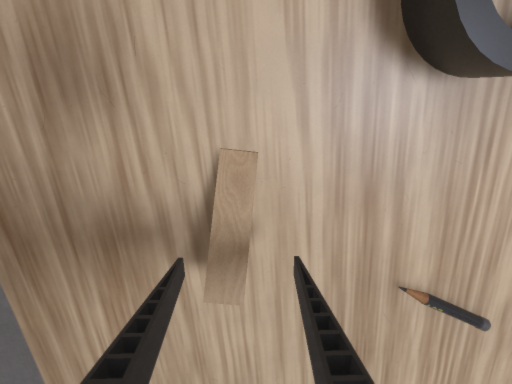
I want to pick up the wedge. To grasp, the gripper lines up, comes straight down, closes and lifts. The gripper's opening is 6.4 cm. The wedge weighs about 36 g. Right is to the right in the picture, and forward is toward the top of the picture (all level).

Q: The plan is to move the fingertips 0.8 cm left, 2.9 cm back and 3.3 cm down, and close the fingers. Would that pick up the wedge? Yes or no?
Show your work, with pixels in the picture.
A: Open fingertips: [186, 275] and [274, 273]
Their height above the table: 2.0 cm
Way in: clear.
The fingers overlap it by 2.6 cm from their tips.
Width at the pads: 2.6 cm
Once gripped, the pads press on it head-on.
Weight: about 36 g
Center of mass: [230, 236], 3.0 cm horizontally from the middle of where it's gripped
The pads can hold that.
Answer: Yes

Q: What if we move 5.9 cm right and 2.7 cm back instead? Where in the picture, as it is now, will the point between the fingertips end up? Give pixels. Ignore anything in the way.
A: [335, 303]

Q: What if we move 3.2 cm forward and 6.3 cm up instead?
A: [228, 293]

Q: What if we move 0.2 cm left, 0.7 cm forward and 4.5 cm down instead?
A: [239, 221]
